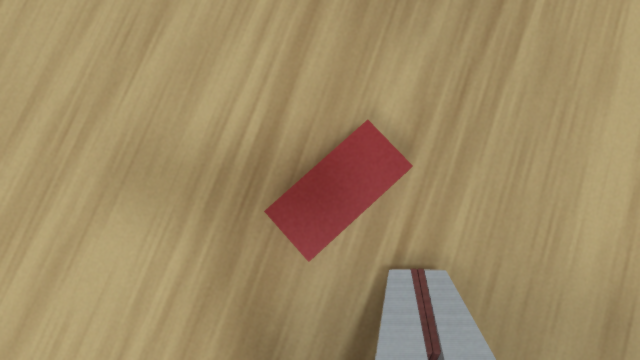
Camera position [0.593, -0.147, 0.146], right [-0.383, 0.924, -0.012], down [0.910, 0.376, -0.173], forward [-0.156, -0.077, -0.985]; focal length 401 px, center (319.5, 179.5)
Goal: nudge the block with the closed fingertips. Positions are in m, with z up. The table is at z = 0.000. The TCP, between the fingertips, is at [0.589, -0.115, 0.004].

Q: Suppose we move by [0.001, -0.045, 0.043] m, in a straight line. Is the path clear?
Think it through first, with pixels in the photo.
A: Path of the gripper's tip: [415, 274] to [282, 216]
Height above the table: 0.004 m to 0.047 m
Nothing is in the way.
Answer: Yes
